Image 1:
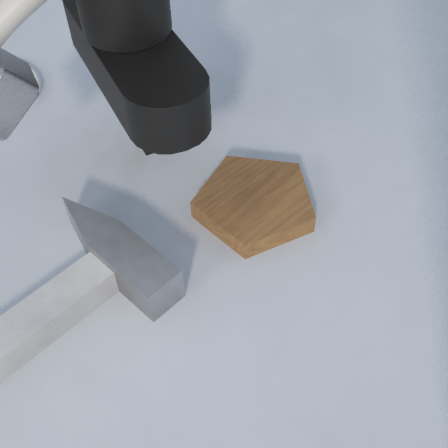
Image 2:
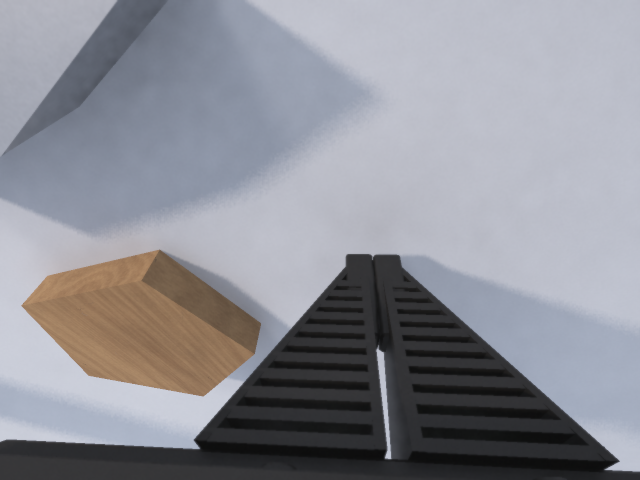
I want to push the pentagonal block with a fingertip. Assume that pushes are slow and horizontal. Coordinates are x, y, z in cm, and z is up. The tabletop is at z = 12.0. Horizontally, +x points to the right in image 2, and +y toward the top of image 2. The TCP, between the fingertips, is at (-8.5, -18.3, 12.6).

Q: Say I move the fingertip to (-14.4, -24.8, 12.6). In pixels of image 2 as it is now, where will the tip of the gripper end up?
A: (215, 365)

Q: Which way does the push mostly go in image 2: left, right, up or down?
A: left

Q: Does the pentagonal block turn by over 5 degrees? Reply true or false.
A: true

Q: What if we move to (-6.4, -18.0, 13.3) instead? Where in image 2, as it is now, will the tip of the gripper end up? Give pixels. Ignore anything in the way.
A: (456, 276)

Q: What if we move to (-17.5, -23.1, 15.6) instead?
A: (82, 420)

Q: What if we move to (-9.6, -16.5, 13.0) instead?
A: (336, 219)
